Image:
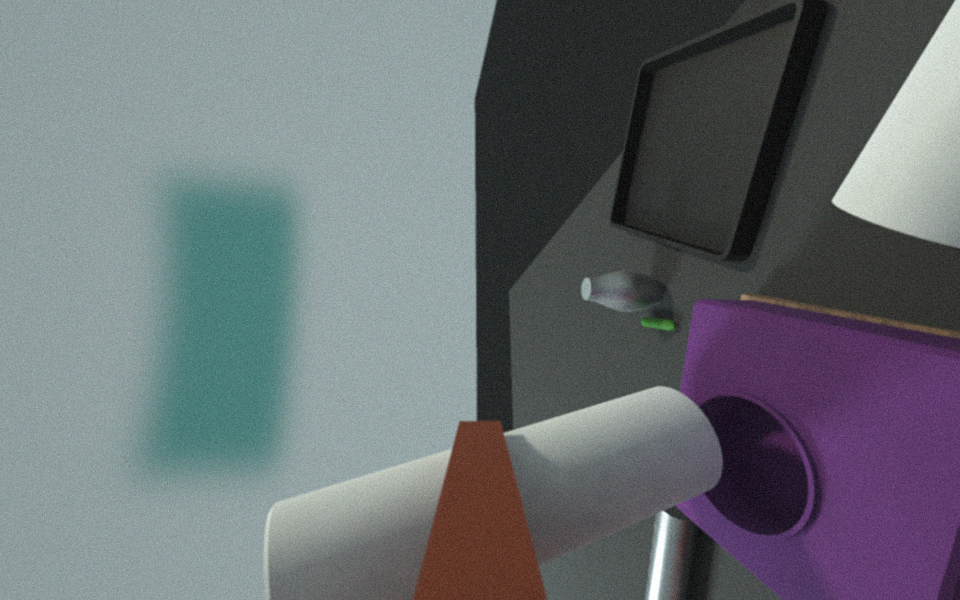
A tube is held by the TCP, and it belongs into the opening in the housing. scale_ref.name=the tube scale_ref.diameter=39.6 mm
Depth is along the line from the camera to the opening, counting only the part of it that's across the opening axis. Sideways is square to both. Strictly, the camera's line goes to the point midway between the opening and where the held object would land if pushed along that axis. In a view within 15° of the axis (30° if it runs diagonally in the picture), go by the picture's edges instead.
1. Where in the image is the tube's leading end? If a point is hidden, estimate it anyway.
[674, 437]

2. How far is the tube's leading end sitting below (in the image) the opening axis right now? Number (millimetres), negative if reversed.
-10.4

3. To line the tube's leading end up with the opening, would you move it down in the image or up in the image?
down

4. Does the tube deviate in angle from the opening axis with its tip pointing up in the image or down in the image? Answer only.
up

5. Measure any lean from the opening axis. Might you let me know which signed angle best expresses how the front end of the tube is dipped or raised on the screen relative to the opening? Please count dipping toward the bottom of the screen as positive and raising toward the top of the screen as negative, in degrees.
-10.8°

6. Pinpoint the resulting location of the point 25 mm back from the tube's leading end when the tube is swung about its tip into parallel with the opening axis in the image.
[619, 443]

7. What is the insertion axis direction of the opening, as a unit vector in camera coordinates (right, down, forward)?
[0.95, 0.02, 0.30]

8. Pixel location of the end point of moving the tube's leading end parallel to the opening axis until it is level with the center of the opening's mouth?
[697, 435]

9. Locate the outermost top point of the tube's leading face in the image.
[652, 387]

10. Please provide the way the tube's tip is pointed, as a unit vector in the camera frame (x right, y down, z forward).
[0.92, -0.16, 0.35]

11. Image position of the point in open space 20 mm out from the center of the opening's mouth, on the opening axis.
[693, 467]

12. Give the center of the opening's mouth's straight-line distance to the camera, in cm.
17.6 cm

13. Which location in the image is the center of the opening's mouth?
[738, 461]

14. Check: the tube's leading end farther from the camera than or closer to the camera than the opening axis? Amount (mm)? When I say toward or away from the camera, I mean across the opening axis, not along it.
14.8 mm farther

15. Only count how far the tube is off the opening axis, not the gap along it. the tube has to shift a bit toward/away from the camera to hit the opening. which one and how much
toward, 14.8 mm
